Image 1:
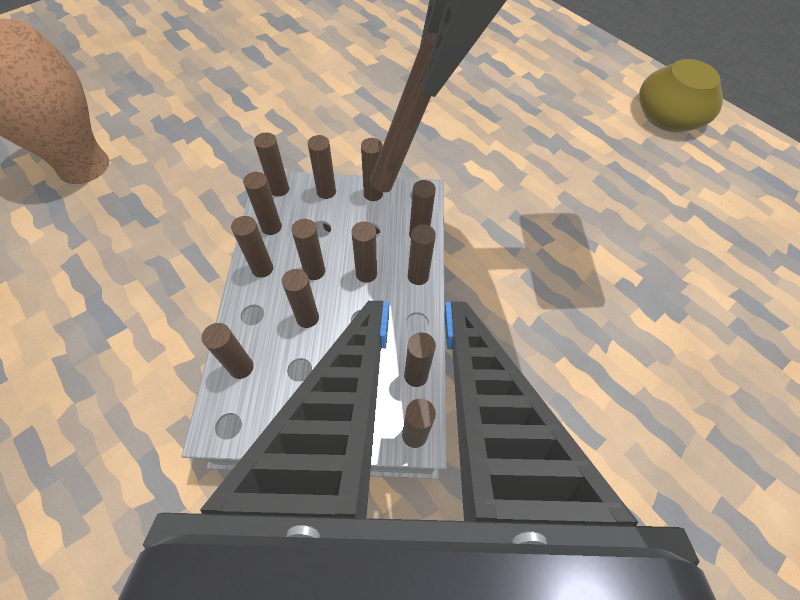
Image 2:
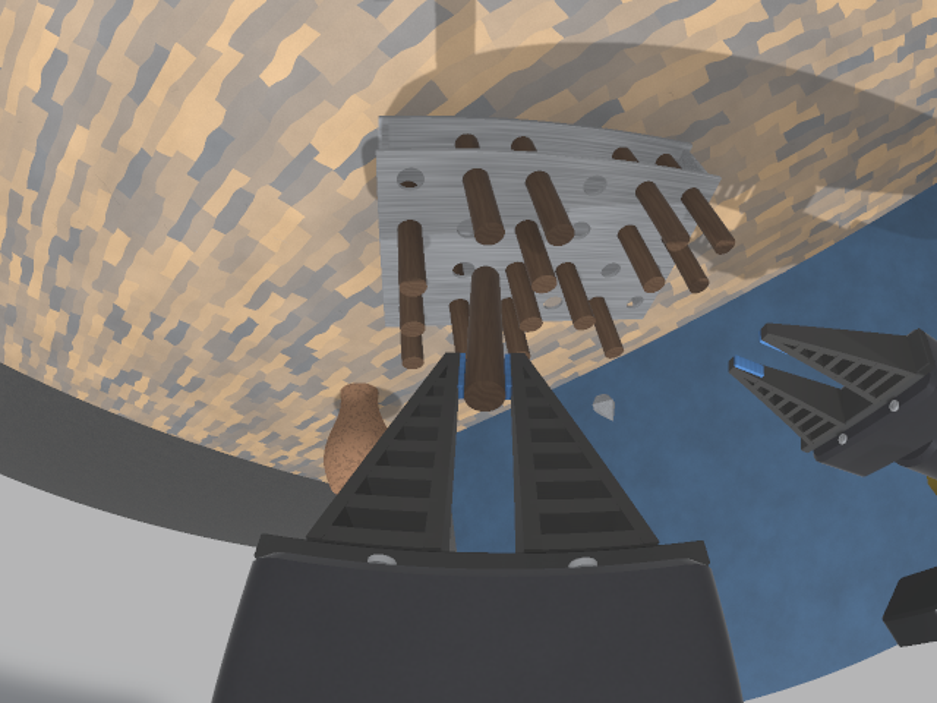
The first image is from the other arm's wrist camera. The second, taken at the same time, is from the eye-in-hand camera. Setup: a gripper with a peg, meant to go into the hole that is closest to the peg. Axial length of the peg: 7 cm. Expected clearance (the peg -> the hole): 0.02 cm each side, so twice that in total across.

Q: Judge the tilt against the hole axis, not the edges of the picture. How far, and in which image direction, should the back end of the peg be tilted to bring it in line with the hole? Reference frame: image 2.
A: 6° to the right
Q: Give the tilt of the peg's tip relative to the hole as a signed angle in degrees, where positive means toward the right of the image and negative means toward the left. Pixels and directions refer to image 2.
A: +6°
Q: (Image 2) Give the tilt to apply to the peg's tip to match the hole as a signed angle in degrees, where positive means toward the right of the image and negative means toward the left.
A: -6°
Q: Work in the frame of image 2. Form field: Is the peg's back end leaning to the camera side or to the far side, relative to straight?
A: The back end leans 20° to the camera side.
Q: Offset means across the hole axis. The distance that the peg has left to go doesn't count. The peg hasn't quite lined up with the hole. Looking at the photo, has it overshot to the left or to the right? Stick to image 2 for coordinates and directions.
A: It has overshot to the right.
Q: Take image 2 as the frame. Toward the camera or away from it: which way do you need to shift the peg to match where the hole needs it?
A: Away
